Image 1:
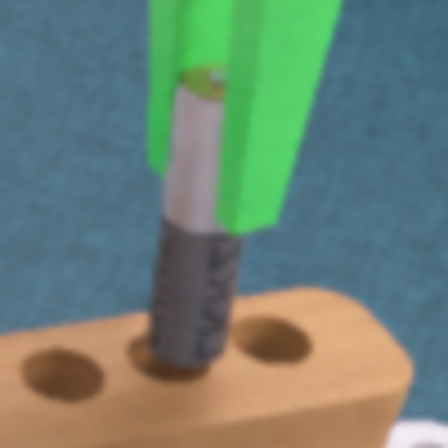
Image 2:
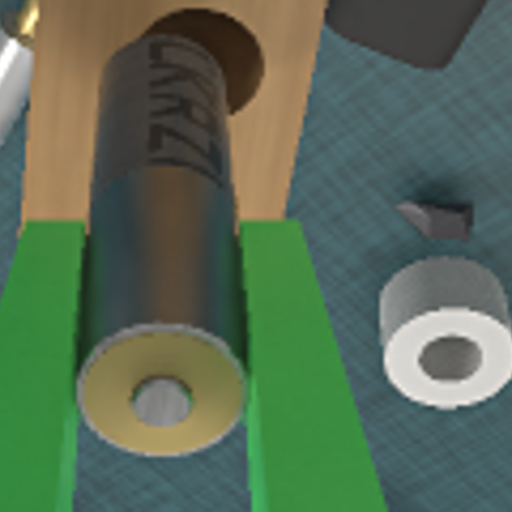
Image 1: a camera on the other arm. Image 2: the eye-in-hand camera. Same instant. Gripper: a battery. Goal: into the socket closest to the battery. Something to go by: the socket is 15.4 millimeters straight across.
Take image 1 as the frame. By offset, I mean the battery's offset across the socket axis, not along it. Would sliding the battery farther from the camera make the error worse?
No
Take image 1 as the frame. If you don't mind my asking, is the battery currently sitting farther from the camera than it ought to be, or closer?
closer
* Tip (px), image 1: (185, 344)
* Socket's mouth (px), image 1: (169, 357)
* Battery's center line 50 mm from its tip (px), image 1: (223, 82)
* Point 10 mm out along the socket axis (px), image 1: (179, 311)
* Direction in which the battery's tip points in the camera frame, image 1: [-0.02, 0.79, 0.61]
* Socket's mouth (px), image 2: (197, 66)
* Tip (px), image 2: (162, 89)
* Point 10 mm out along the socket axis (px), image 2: (194, 113)
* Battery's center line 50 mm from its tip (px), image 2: (162, 395)
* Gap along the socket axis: 5.6 mm
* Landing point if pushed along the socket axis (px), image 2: (165, 64)
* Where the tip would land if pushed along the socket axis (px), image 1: (179, 369)
